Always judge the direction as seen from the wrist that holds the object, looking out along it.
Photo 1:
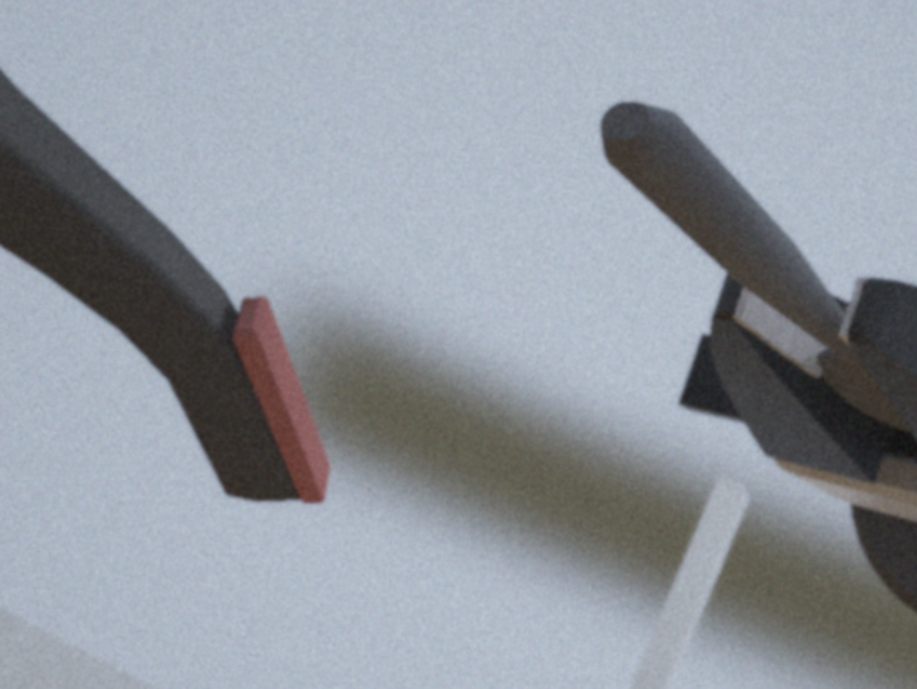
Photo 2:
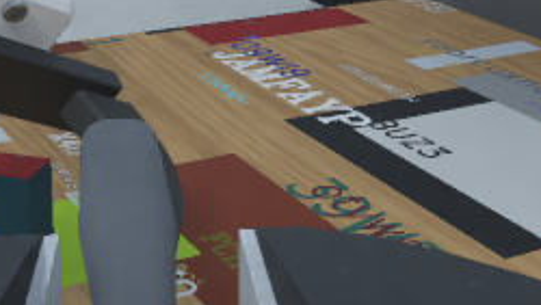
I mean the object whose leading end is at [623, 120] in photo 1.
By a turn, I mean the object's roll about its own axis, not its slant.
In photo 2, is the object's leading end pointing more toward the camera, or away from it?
Away

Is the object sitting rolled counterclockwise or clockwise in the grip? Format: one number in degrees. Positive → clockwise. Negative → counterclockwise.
2
